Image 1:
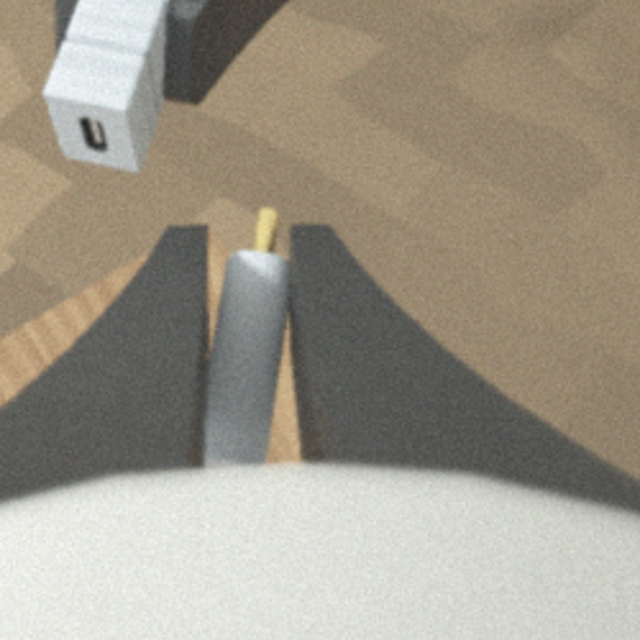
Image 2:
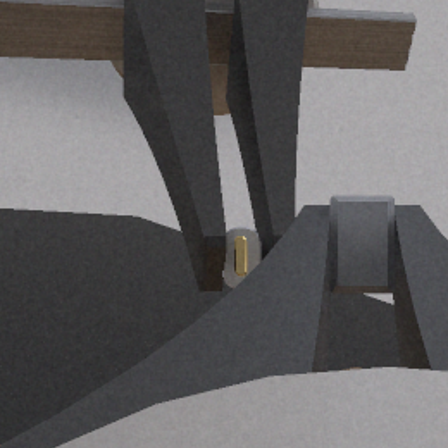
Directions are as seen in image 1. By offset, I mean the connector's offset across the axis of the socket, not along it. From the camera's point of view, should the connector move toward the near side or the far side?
Toward the far side.
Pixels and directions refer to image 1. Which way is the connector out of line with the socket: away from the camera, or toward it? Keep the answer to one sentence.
It is out of line toward the camera.
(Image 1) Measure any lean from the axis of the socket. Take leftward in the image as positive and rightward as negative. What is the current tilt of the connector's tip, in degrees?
5°
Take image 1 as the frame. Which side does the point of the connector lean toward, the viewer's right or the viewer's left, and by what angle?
The viewer's left, 5°
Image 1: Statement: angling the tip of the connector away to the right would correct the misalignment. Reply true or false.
true
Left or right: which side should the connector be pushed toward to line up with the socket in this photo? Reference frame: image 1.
left
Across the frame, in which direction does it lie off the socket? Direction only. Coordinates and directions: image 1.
right
